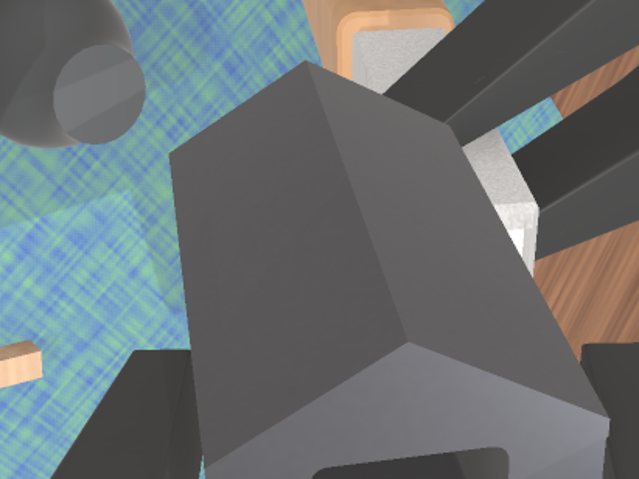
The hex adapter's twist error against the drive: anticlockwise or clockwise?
The twist error is anticlockwise.
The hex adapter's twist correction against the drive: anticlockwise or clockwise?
The twist correction is clockwise.
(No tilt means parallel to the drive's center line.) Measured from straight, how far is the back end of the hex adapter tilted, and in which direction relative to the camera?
2°, toward the camera
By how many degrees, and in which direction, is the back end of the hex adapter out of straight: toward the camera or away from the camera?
2°, toward the camera
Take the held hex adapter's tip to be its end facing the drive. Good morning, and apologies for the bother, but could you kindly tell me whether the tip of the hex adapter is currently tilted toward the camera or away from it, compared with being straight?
Away
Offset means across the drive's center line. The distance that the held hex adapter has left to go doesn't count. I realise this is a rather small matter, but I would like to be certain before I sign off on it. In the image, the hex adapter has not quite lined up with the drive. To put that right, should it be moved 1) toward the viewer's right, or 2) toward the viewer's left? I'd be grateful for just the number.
1
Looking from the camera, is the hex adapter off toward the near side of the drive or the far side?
Near side
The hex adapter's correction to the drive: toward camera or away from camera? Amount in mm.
Away from camera, 16 mm.
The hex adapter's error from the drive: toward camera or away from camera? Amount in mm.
Toward camera, 16 mm.
